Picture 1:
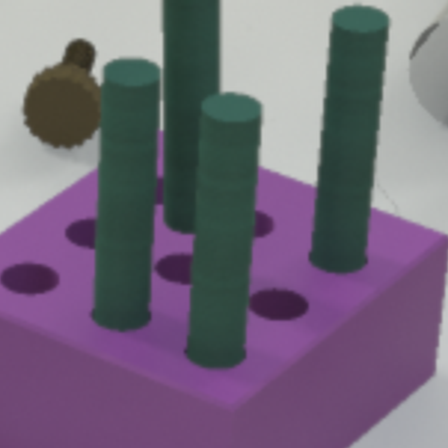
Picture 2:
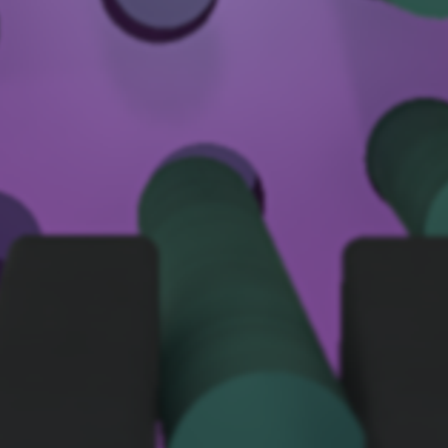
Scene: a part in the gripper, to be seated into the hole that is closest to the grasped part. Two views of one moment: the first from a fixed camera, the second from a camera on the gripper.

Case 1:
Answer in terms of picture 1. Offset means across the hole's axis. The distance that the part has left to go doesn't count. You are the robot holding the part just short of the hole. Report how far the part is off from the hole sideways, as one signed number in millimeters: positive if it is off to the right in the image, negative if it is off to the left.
+0.7 mm

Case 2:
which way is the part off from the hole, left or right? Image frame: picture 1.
right

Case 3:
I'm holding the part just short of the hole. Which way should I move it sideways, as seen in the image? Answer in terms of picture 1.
Left.

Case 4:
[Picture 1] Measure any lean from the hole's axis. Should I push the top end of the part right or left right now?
Right
